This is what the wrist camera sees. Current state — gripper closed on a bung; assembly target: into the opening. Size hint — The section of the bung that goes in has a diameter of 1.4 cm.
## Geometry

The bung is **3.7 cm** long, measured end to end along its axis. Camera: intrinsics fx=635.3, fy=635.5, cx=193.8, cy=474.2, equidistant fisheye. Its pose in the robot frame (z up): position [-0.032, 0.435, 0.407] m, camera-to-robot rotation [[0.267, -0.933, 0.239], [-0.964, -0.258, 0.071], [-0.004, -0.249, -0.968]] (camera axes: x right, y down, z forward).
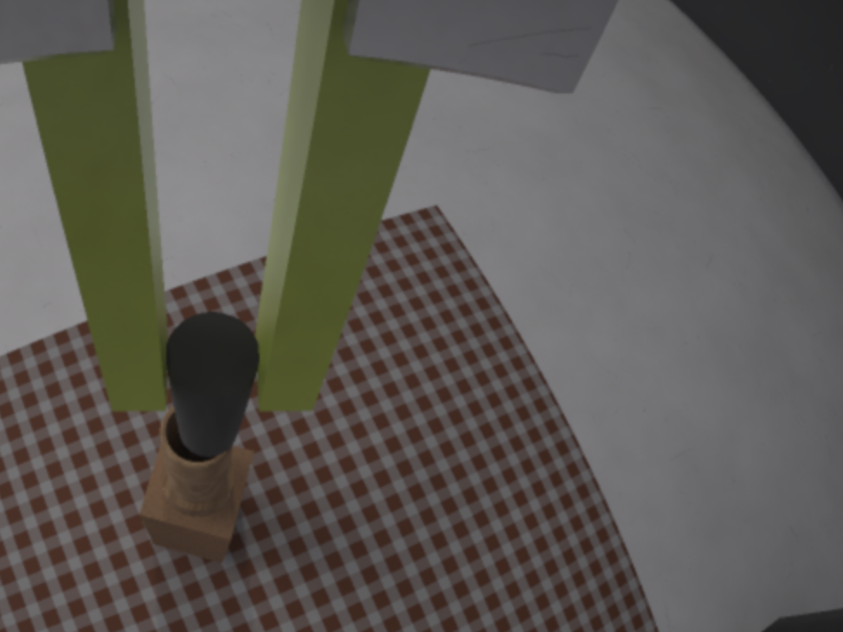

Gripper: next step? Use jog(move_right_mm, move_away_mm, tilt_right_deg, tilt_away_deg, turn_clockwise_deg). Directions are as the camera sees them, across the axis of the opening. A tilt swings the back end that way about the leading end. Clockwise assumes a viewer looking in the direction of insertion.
jog(-2.4, 1.8, 0, 0, 0)
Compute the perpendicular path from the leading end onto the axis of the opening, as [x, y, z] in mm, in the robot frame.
[1.1, 2.7, 0.0]
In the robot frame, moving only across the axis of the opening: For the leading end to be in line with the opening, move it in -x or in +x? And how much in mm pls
+x, 1.1 mm
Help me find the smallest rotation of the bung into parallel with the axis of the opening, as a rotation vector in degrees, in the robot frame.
[0, 0, 0]
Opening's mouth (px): x=197, y=431
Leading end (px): x=208, y=428
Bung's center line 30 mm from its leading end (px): x=211, y=371
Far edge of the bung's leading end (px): x=209, y=401
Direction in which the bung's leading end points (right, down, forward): [0.00, 0.25, 0.97]
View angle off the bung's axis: 19 degrees
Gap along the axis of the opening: 7.5 mm
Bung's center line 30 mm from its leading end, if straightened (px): x=211, y=371
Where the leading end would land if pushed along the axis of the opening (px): x=208, y=439
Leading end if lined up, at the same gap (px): x=197, y=420
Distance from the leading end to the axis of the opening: 3.0 mm
